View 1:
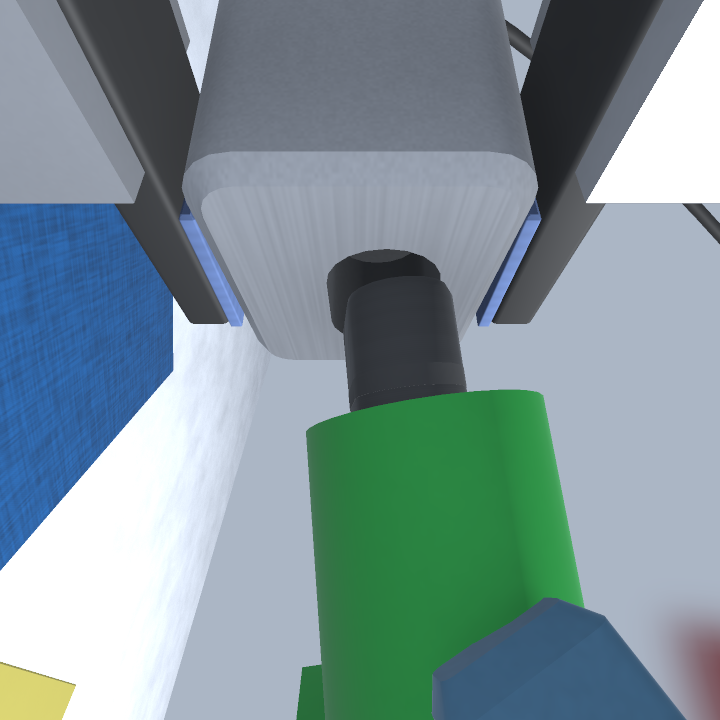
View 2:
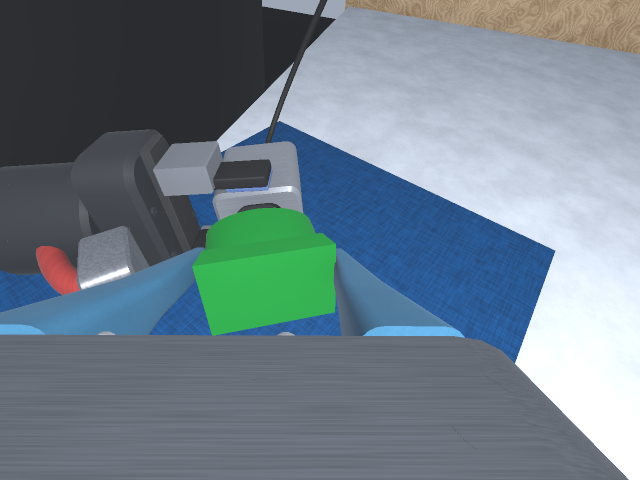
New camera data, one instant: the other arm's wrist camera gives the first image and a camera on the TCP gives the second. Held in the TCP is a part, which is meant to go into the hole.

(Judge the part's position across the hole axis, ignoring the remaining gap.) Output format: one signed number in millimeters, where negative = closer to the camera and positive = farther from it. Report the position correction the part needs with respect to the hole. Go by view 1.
2
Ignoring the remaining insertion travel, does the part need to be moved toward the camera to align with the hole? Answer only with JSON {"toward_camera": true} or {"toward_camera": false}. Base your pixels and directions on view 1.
{"toward_camera": false}
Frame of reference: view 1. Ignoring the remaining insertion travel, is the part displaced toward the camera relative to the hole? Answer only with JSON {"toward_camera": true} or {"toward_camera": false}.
{"toward_camera": true}
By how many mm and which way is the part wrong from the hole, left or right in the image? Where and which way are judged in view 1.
1 mm right
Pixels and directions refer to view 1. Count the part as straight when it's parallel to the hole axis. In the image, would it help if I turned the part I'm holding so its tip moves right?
Yes
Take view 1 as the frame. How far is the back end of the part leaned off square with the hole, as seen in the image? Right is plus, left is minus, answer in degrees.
4.9°
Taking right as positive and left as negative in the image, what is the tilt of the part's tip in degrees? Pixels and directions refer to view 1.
-4.9°
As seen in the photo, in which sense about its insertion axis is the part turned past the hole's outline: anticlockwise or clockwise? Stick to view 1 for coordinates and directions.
clockwise
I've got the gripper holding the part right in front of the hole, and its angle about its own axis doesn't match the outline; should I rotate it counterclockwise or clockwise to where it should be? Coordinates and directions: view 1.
Rotate it 4.0° counterclockwise.
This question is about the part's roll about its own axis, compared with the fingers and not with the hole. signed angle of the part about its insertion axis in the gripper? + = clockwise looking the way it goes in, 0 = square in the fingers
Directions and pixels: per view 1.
-1.8°
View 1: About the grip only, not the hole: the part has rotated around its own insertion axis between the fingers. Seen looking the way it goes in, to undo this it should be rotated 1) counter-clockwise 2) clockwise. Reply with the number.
2
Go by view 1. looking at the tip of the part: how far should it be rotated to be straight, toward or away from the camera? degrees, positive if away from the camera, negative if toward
+9.3°
